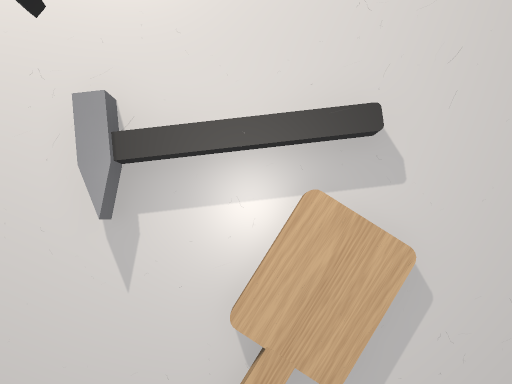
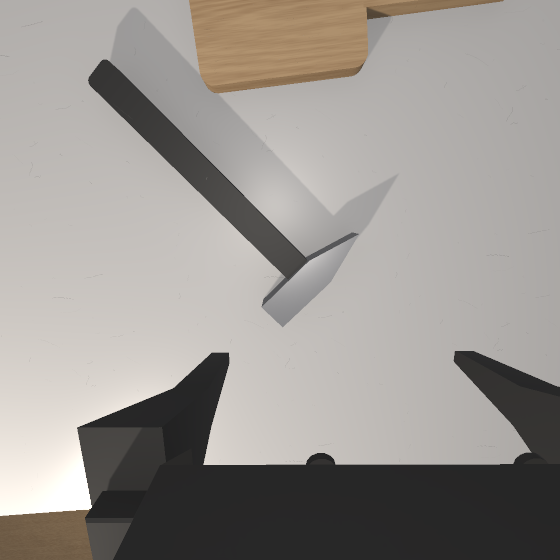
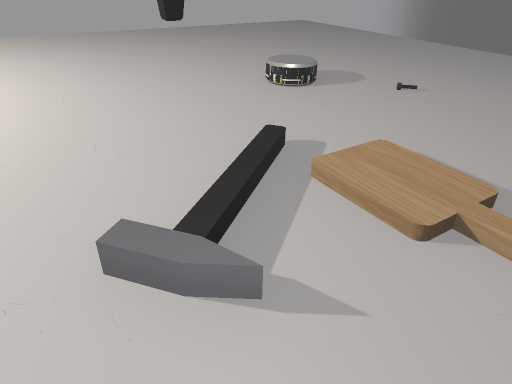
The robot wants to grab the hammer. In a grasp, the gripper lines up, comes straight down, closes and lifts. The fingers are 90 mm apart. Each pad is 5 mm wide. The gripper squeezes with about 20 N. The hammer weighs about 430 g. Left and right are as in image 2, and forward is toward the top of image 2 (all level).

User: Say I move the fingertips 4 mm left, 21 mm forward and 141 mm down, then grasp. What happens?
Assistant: It slips out of the fingers as they lift.
